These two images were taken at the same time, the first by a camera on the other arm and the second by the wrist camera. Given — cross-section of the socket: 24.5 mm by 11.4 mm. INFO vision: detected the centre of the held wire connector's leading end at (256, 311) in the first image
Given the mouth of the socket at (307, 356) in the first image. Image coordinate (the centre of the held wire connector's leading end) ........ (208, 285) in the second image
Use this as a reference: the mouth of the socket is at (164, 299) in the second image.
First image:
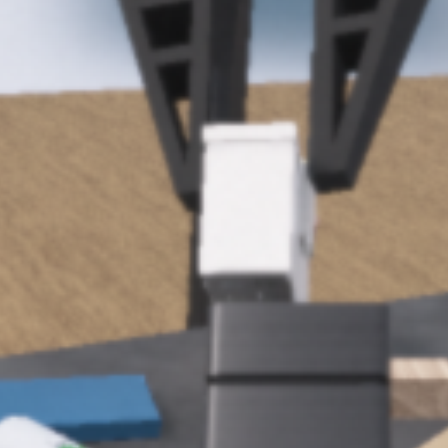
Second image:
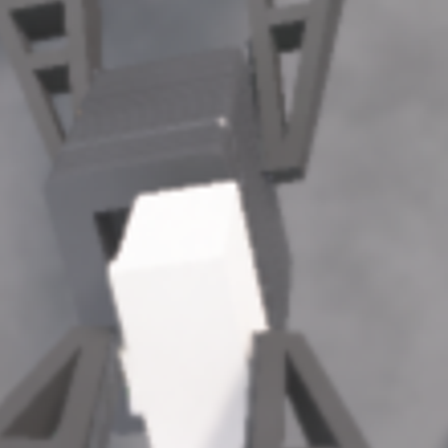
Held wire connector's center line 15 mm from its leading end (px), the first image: (260, 206)
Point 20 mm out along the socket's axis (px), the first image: (310, 216)
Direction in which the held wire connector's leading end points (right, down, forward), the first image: [-0.02, 0.94, -0.34]
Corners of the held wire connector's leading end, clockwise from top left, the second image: (138, 196), (235, 181), (275, 371), (183, 383)
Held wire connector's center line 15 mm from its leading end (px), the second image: (196, 353)
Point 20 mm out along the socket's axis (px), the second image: (142, 389)
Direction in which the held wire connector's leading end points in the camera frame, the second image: [0.10, -0.34, 0.93]
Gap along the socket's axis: 0.005 m
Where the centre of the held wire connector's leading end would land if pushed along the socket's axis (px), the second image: (212, 265)
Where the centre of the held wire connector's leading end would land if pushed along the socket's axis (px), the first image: (255, 346)
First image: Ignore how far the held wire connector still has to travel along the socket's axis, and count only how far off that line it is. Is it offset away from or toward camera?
Toward
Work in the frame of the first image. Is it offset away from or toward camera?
Toward
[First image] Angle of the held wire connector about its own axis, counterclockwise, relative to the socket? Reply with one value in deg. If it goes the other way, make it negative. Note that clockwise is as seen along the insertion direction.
-1
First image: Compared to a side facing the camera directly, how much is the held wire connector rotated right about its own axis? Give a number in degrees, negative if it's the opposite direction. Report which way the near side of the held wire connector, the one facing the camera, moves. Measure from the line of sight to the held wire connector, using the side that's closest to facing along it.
-8
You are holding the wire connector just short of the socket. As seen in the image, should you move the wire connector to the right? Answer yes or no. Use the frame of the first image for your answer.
Yes
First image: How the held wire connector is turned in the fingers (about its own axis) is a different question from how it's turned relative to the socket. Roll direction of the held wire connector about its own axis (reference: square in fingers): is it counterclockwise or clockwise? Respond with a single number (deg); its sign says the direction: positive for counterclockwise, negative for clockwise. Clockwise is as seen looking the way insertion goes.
11
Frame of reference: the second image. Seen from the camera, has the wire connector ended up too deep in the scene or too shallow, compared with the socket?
Too shallow
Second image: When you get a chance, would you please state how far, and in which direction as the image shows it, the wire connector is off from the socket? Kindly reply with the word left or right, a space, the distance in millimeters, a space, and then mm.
right 5 mm
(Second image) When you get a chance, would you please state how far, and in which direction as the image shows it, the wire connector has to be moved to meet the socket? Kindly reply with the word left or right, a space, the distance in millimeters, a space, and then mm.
left 5 mm
